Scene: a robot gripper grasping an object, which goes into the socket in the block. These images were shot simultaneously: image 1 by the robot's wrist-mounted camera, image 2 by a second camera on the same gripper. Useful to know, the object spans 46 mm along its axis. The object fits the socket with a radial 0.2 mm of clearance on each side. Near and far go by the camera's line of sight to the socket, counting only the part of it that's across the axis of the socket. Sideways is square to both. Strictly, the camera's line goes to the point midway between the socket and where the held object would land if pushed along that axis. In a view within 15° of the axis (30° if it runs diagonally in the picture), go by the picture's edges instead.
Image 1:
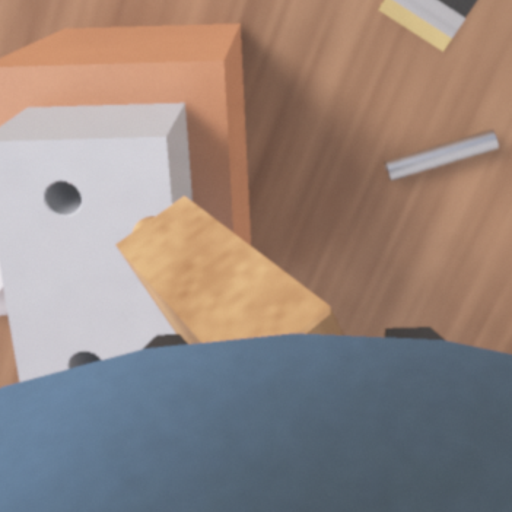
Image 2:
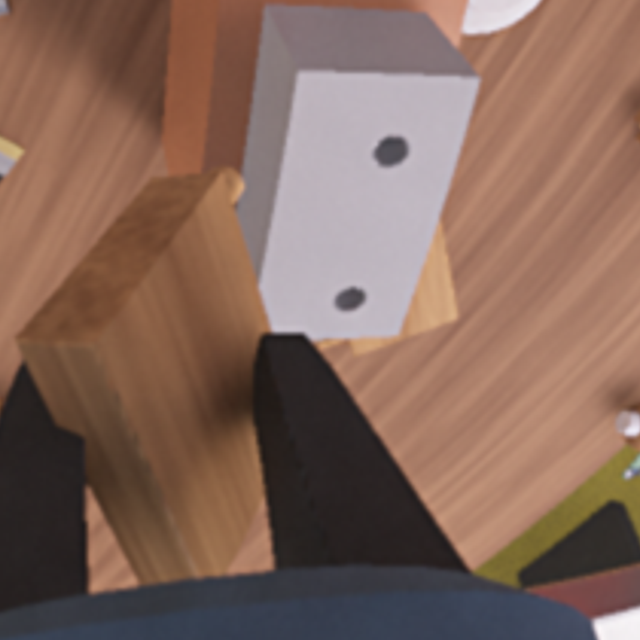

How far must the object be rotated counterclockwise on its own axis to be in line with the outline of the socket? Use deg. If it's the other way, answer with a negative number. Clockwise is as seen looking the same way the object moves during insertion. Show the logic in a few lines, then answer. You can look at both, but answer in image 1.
Across its leading end, its midline runs from (182, 316) to (209, 296)
Matched to the socket, that would run from (180, 311) to (211, 301)
So it's rolled about 25° counterclockwise
Final answer: -25
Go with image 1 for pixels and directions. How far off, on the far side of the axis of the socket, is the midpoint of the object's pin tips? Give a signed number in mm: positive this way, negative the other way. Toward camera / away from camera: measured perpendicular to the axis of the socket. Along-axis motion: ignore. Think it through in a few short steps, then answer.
Image 1: leading end at (196, 306), socket at (75, 286)
Image 2: leading end at (255, 269), socket at (370, 230)
Let g be the gap along the axis, d the offset away from image 1's camera, and s the offset to the right in image 1
s ≈ 19.5 mm
In image 1 it looks -5.7 mm out along the axis: 0.52 g + 0.84 d - 0.12 s = -5.7
In image 2 it looks -1.9 mm out along the axis: 0.69 g - 0.4 d - 0.6 s = -1.9
Solving: g = 8.7 mm, d = -9.4 mm
Final answer: -9.4
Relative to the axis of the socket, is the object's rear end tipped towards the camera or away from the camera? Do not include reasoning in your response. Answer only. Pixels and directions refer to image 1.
Towards
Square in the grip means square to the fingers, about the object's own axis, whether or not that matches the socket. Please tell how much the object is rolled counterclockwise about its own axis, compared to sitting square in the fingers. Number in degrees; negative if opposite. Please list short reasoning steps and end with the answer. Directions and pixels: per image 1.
Across its leading end, its midline runs from (182, 316) to (209, 296)
Square in the fingers, that would run from (180, 311) to (211, 301)
So it's rolled about 24° counterclockwise
Final answer: 24
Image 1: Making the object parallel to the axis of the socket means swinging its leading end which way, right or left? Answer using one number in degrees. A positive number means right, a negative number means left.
27
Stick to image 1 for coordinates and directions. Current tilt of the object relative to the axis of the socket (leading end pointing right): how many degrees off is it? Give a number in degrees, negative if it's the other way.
-27
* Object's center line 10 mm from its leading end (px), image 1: (223, 334)
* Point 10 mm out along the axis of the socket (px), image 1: (57, 316)
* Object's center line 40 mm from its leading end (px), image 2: (142, 455)
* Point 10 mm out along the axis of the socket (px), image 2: (387, 270)
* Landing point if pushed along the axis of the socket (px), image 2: (246, 233)
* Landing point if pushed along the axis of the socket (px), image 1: (201, 281)
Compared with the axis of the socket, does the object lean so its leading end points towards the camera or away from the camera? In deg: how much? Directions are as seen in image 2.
Away, 14°
